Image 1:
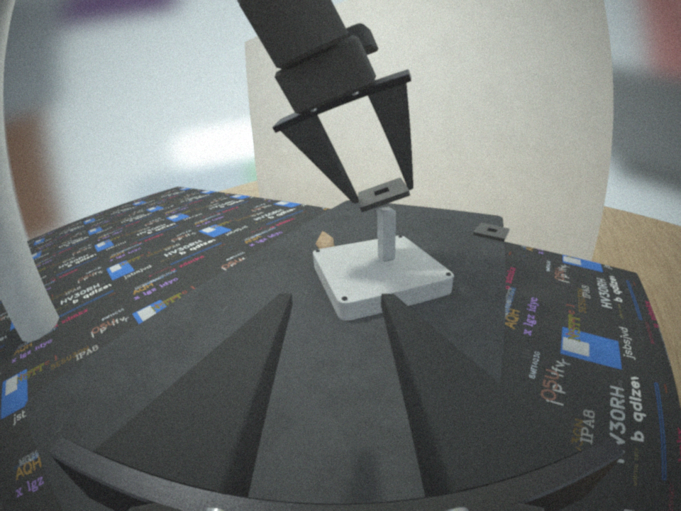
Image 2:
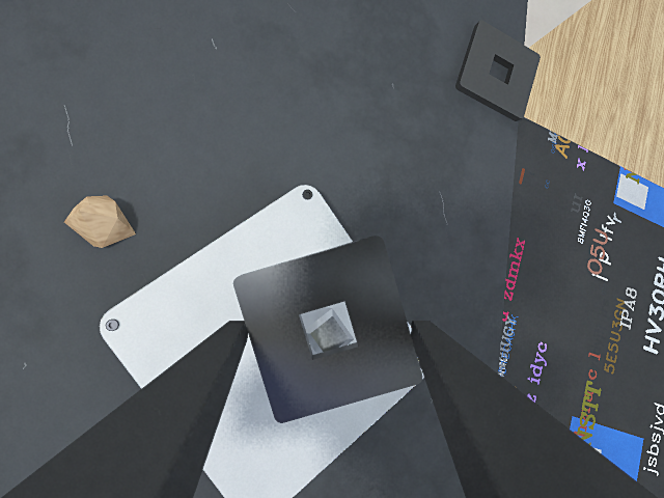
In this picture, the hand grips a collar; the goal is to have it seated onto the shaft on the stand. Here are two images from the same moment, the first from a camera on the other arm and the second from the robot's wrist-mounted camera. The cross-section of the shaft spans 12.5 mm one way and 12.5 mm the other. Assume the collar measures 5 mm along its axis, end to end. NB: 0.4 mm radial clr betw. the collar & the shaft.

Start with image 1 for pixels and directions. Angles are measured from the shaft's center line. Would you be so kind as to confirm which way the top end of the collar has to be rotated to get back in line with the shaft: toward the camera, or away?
Away
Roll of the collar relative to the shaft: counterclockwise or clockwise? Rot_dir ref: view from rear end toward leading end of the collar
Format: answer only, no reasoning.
clockwise
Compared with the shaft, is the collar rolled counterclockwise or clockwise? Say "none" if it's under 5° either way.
clockwise
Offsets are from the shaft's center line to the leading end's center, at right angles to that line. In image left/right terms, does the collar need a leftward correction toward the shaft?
No
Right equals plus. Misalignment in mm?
-3 mm
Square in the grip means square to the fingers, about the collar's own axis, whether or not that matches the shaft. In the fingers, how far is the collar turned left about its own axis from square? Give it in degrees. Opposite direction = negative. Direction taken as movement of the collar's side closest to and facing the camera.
-16
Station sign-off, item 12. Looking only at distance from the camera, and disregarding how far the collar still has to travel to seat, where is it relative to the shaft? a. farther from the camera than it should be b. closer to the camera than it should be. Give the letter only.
a
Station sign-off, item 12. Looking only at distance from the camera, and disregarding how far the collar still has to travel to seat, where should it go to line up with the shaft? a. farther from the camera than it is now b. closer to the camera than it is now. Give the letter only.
b
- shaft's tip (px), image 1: (386, 208)
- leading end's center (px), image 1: (383, 196)
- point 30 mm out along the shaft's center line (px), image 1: (385, 175)
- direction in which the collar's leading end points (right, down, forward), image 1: [0.37, 0.83, 0.41]
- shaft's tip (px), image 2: (329, 336)
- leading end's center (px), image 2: (328, 326)
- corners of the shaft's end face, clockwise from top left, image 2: (310, 333), (332, 315), (348, 338), (326, 357)
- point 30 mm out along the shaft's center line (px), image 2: (363, 348)
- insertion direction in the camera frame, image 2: [-0.28, 0.10, 0.96]
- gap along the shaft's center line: 10 mm
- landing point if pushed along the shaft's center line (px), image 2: (319, 324)
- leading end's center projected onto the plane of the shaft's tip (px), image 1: (383, 207)
